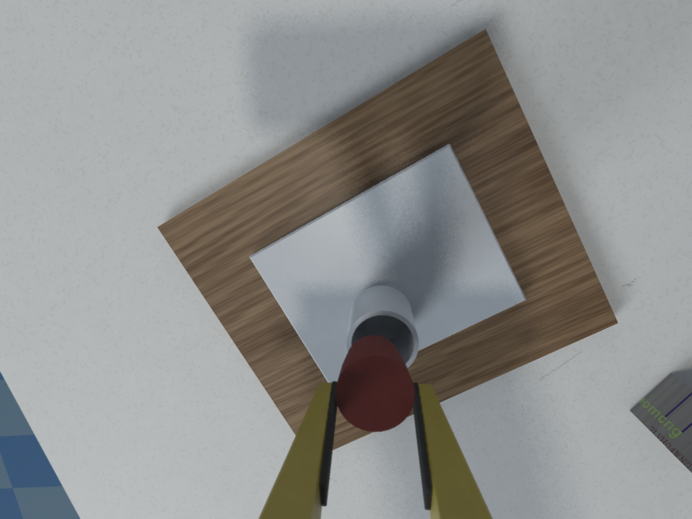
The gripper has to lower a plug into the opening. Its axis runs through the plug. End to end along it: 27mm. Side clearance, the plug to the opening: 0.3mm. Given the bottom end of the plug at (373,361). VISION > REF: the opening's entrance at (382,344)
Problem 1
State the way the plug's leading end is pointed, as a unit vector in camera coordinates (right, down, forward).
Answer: [0.05, -0.12, 0.99]

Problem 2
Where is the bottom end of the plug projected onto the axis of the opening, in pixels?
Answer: (382,348)

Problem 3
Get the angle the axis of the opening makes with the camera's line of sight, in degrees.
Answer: 26°

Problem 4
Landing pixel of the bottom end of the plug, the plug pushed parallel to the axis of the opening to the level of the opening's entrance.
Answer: (373,357)

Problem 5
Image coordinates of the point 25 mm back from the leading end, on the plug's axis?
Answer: (374,391)

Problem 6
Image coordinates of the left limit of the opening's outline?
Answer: (351,344)

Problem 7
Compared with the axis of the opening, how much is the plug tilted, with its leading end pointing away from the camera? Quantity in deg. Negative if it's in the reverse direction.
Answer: 7

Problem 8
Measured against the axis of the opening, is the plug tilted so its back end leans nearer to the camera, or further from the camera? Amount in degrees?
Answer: nearer, 7°

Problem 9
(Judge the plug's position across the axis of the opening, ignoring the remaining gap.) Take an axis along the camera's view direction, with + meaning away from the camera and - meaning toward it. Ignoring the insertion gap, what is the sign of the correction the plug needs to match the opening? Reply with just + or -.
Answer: -

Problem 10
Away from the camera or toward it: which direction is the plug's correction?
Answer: Toward the camera.
